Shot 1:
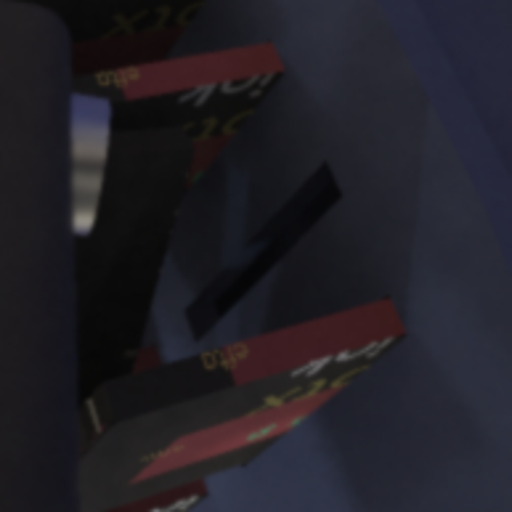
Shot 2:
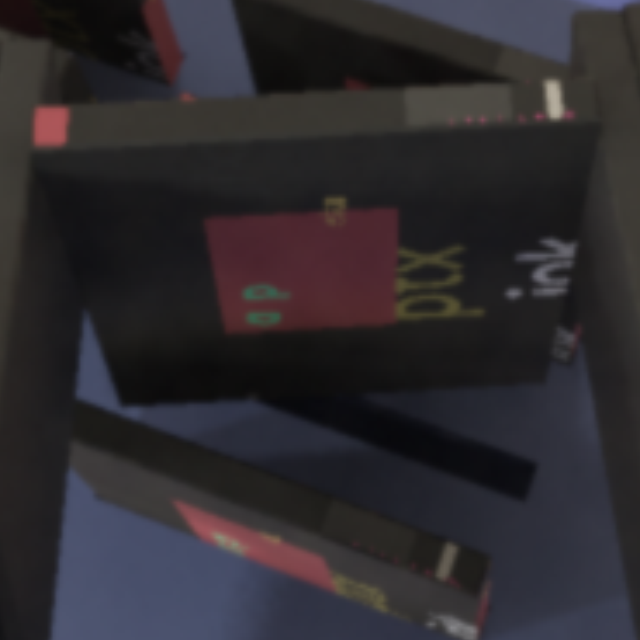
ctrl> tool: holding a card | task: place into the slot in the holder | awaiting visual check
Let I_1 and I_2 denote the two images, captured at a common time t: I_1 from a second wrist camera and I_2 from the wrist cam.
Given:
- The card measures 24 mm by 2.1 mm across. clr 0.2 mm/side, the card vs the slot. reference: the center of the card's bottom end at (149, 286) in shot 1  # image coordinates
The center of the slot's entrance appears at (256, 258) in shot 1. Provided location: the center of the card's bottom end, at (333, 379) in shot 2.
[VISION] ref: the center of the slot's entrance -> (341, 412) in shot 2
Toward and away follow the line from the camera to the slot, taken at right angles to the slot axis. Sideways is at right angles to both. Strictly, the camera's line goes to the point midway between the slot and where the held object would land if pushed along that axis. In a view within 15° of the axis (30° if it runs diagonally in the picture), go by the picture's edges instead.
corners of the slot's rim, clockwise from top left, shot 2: (167, 325), (538, 463), (525, 503), (151, 362)
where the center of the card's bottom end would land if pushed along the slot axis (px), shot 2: (341, 412)

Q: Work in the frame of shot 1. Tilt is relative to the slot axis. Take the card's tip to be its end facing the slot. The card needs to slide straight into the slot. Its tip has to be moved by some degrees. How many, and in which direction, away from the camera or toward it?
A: 2 degrees, away from the camera.

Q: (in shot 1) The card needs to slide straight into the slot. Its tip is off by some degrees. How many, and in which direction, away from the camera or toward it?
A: 2 degrees, toward the camera.

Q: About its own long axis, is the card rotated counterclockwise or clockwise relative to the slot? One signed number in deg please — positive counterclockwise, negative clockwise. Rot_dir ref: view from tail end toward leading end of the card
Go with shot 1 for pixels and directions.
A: 24

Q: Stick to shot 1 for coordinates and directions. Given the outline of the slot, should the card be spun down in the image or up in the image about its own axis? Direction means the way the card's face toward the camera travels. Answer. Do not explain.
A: down
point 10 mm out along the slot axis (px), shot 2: (331, 371)
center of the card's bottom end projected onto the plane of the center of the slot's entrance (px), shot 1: (256, 258)
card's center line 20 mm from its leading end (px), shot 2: (324, 231)
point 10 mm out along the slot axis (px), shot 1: (126, 292)
